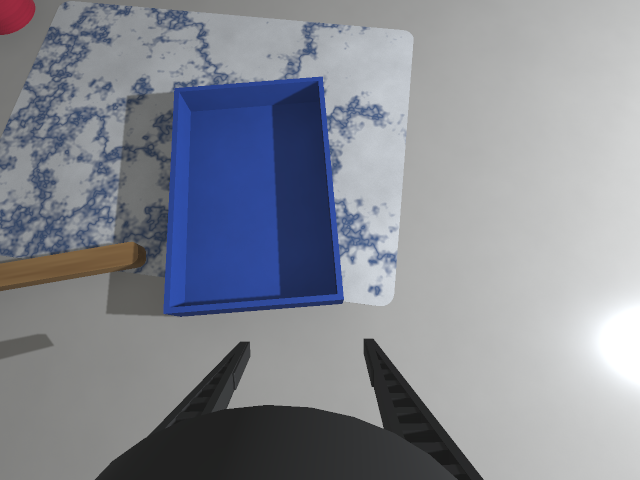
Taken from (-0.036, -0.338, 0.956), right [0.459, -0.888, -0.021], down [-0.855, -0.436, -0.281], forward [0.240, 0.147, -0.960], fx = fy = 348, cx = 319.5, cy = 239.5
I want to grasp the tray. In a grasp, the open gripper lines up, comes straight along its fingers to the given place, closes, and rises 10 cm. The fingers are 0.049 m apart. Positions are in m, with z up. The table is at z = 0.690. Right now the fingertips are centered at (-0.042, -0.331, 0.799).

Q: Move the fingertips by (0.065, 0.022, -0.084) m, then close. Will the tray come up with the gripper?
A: Yes.

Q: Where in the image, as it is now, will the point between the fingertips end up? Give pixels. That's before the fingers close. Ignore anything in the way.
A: (328, 247)

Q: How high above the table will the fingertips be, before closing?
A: 0.024 m
